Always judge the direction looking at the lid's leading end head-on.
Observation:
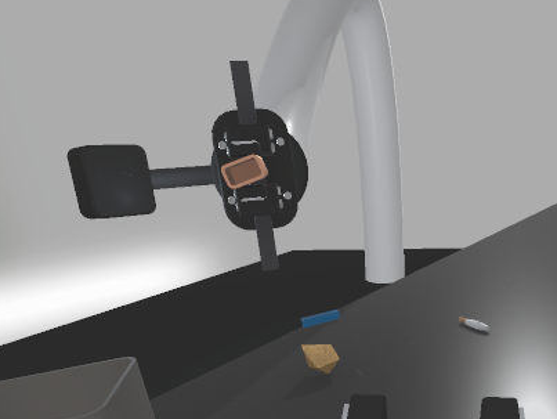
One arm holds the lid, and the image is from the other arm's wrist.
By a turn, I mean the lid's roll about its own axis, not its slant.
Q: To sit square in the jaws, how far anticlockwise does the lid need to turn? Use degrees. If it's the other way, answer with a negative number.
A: -16
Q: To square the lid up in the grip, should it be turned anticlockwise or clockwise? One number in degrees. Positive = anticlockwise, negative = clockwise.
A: -16
